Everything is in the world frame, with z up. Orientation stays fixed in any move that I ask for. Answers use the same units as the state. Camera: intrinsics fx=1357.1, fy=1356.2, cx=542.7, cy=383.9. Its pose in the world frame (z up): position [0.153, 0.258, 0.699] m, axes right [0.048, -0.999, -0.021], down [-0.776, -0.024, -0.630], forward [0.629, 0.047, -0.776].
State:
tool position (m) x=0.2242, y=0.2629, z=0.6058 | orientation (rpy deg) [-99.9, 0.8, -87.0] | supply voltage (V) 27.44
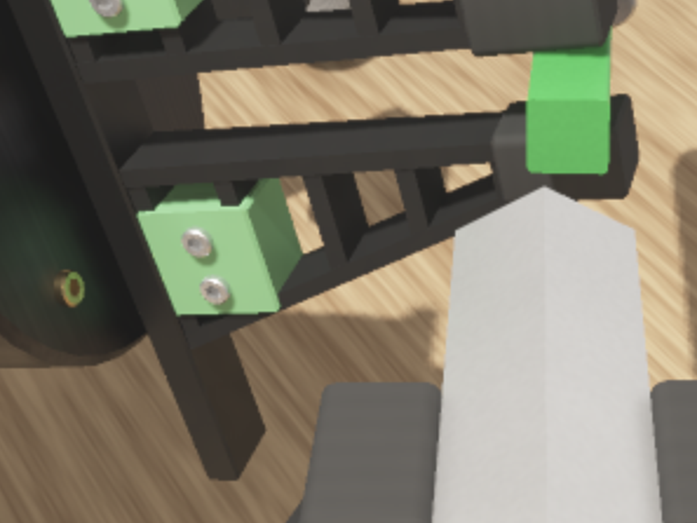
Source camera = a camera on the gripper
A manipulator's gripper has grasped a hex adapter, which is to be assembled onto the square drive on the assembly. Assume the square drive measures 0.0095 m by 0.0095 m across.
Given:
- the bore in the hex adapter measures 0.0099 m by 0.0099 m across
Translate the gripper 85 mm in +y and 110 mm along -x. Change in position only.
x=-0.1100, y=0.0850, z=0.0000

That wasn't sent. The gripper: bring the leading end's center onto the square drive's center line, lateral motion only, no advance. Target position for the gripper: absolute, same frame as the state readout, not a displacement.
x=0.2244, y=0.2616, z=0.6065
